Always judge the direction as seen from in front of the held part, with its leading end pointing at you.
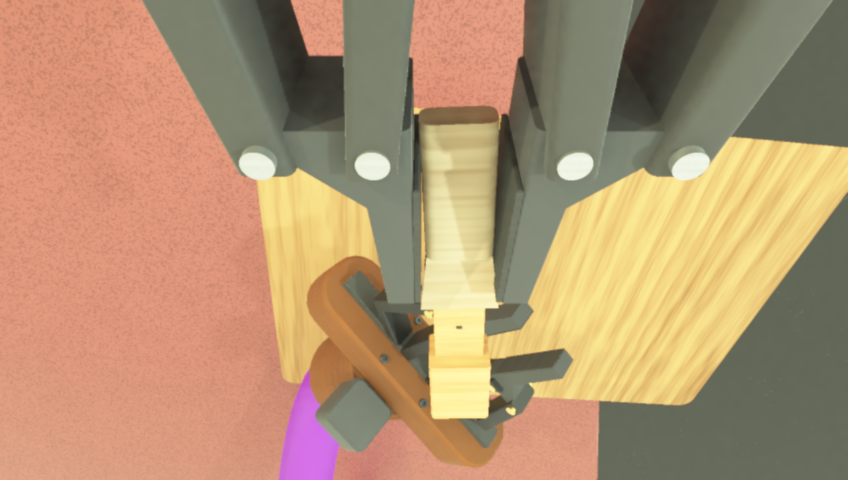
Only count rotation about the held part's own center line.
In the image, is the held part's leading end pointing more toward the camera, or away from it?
away
